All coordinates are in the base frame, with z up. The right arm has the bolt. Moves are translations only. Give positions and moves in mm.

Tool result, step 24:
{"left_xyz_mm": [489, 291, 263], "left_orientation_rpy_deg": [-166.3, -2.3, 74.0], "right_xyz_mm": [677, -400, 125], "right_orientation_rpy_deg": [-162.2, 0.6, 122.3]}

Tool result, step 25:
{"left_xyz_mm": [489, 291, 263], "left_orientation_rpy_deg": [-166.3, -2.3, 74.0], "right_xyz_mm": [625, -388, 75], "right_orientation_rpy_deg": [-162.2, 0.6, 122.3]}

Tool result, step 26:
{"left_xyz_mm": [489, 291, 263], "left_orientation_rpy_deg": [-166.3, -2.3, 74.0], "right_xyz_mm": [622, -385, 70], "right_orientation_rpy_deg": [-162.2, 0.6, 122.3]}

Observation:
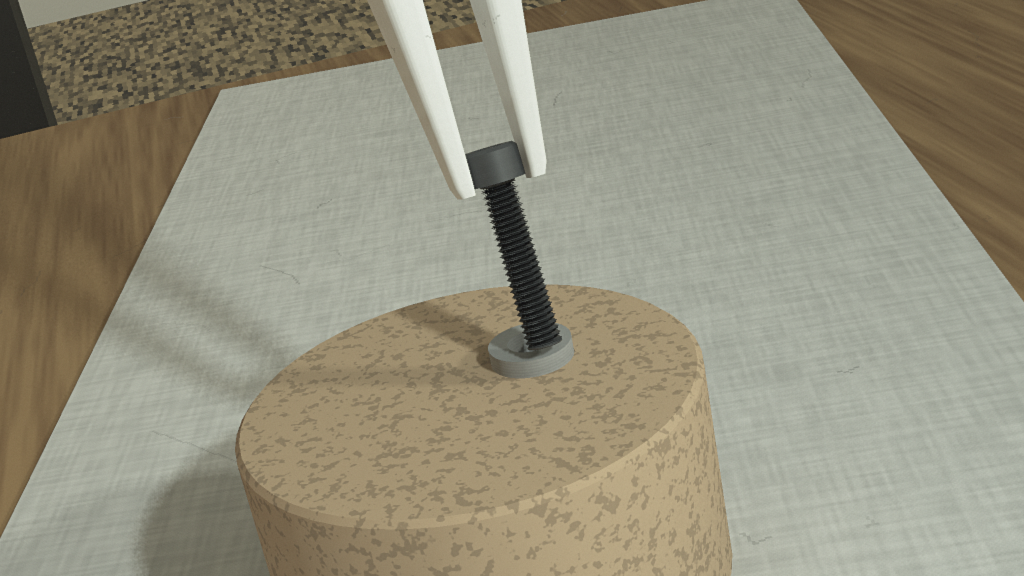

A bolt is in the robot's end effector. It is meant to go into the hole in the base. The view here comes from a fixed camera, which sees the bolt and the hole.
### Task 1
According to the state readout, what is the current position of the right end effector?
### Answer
[622, -385, 70]

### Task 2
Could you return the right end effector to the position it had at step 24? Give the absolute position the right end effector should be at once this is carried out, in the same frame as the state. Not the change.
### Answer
[677, -400, 125]

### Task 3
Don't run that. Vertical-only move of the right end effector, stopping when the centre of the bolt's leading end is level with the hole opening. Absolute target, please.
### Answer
[622, -385, 68]
